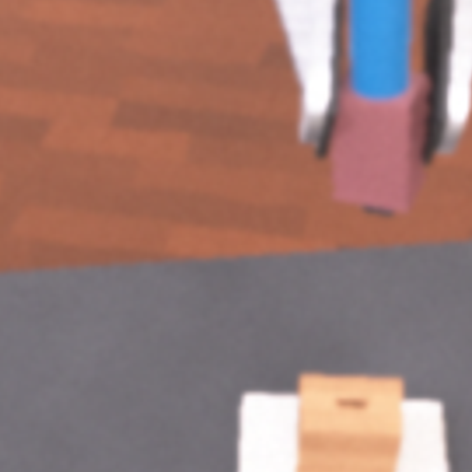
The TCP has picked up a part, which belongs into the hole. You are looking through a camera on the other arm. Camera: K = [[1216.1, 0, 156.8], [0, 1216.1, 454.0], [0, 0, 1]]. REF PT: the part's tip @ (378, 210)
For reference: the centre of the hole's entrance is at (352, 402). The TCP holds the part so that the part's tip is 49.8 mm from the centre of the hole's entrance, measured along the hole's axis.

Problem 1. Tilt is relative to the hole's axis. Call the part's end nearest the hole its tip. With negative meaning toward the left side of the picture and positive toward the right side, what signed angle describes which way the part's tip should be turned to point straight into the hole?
-6.1°

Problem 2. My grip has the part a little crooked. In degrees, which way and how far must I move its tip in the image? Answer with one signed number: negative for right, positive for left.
6.1°

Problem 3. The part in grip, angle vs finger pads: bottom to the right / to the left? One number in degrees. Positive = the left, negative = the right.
-9.2

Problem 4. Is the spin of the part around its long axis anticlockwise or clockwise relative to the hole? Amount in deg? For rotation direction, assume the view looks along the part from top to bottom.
Unclear from this view: somewhere between 47.0 degrees clockwise and 12.0 degrees clockwise. A closer look or another angle would help.

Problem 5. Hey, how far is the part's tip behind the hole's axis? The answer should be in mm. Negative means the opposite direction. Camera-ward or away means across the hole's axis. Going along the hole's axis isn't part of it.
+1.3

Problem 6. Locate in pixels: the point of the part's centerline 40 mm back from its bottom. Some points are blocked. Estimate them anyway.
(380, 3)

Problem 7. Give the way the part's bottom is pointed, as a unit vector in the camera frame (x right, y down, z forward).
[0.13, 0.63, 0.76]

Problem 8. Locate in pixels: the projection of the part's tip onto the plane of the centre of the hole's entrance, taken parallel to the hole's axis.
(351, 398)
